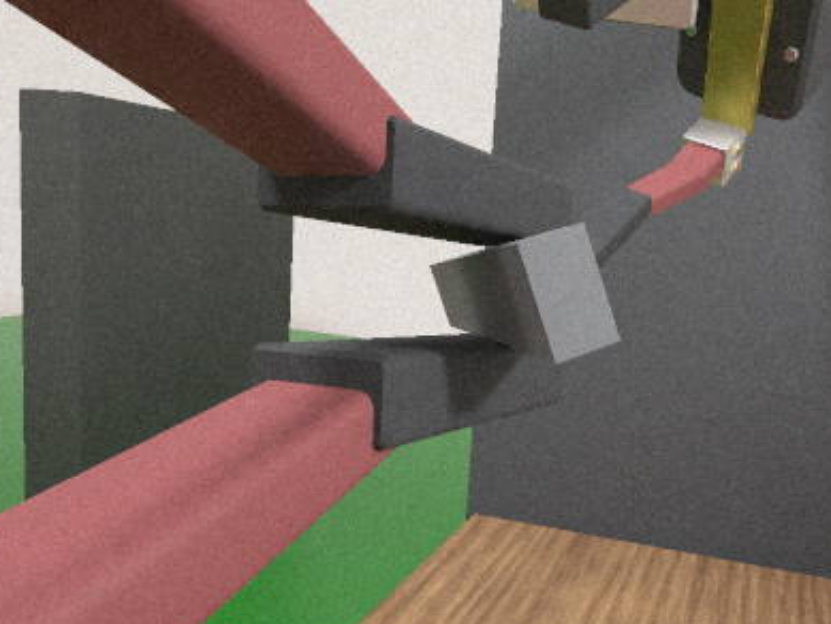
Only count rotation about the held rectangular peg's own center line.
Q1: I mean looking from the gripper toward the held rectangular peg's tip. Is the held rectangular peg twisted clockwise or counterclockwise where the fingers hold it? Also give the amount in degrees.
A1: Counterclockwise, 21°
